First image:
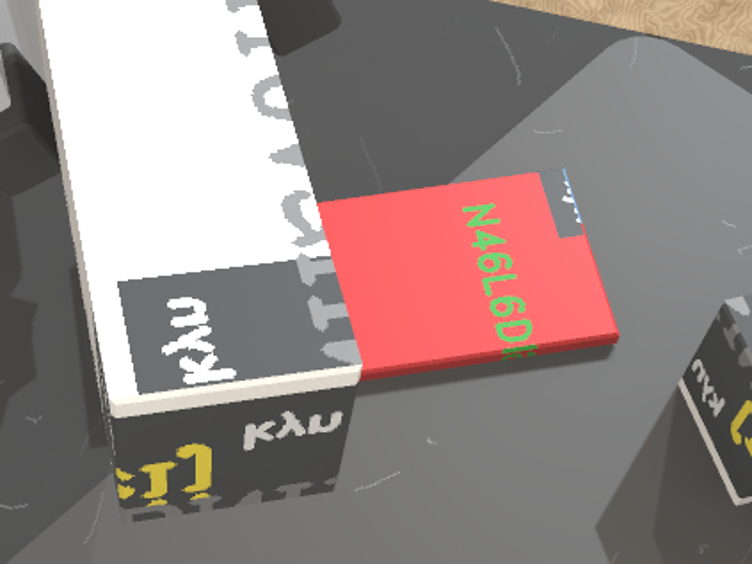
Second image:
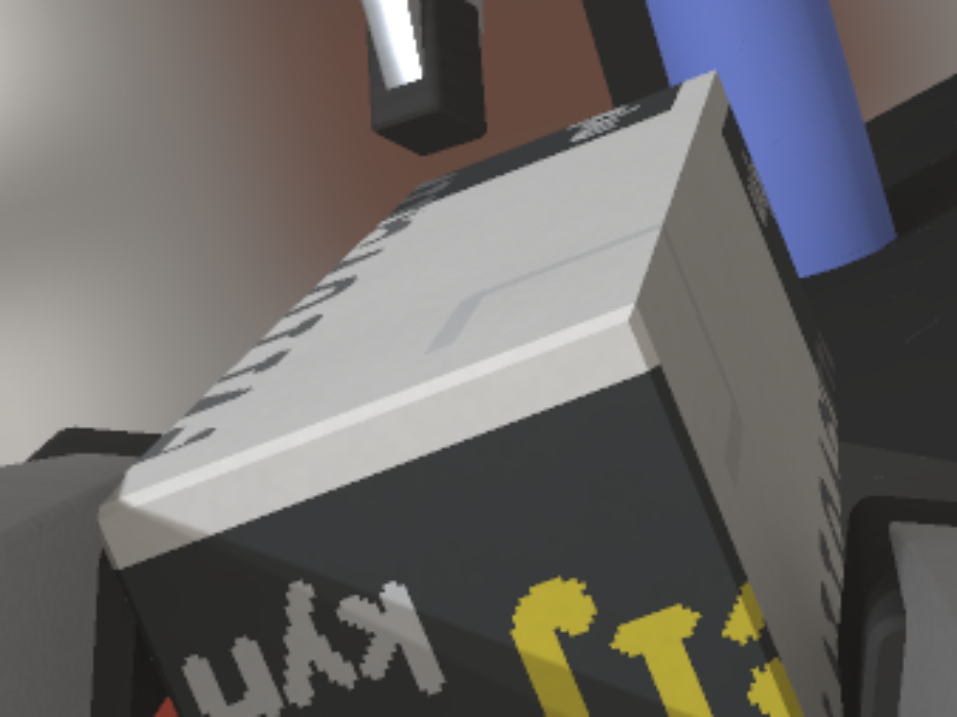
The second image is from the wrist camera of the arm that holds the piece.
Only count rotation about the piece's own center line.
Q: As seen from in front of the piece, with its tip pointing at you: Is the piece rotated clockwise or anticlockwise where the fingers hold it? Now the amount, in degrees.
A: Clockwise, 26°
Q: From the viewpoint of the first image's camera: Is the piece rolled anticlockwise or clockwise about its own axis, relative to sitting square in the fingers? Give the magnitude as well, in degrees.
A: Clockwise, 26°
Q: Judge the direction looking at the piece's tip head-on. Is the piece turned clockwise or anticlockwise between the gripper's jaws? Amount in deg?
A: Clockwise, 26°
